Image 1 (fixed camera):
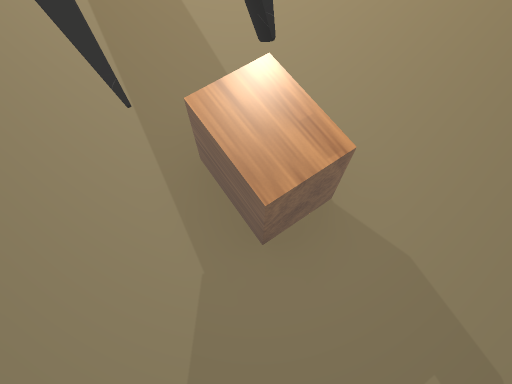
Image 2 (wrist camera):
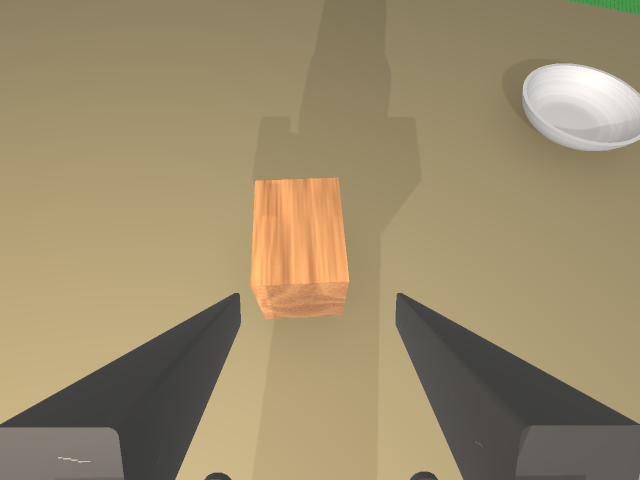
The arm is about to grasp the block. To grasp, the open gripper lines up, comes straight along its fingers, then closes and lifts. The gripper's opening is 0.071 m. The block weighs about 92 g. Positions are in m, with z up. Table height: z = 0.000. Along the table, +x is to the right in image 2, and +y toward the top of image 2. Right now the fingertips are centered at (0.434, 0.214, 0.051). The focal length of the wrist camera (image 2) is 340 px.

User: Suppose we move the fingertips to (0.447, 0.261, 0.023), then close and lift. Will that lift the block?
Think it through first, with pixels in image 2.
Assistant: Open fingertips: (279, 246) and (398, 246)
Their height above the table: 0.023 m
Way in: a finger hits the block at (268, 284).
Answer: No.
